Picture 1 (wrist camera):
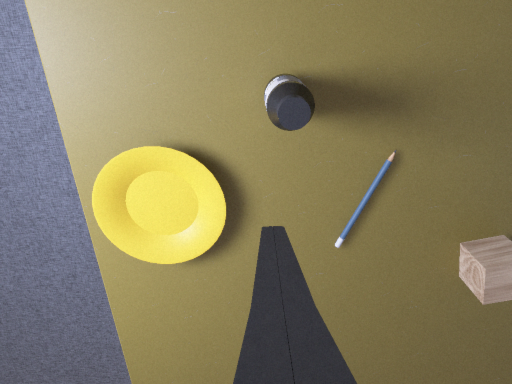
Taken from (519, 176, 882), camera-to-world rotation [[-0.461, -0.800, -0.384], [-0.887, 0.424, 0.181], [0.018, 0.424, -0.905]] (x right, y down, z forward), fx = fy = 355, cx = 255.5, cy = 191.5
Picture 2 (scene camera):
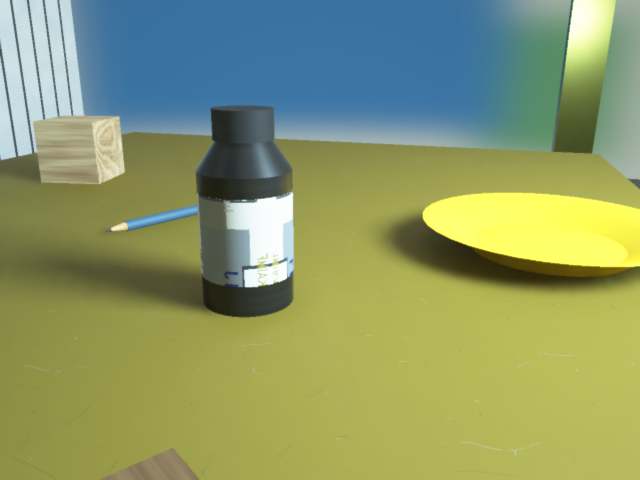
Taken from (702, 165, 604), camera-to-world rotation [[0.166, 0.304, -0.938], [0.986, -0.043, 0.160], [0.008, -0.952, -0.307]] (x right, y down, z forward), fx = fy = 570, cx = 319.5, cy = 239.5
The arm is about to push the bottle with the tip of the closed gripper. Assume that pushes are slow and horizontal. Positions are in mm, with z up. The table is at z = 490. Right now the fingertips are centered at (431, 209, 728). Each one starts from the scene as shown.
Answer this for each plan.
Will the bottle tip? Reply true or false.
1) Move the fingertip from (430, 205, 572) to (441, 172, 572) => true
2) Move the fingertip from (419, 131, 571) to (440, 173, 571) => true
